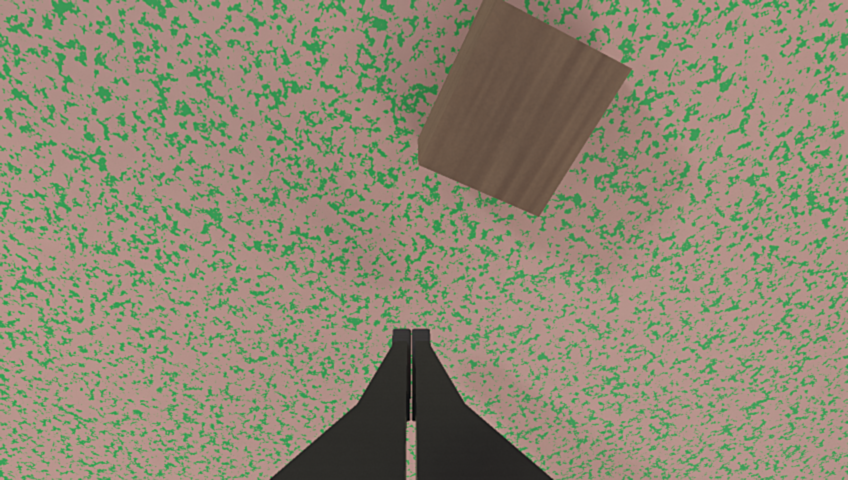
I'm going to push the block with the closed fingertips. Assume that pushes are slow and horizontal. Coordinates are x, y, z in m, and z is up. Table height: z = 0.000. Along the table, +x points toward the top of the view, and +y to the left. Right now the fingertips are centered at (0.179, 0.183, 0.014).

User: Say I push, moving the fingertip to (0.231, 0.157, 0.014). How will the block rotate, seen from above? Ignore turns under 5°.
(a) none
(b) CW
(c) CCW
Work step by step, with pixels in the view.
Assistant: The push goes from (411, 342) to (523, 162).
In the view, it goes mostly up.
The center of mass is at (513, 107). Projected to the push's height, it's at (517, 113).
The push's line passes right of the center of mass.
Pushing up, right of the center of mass, turns it counterclockwise.
Answer: c
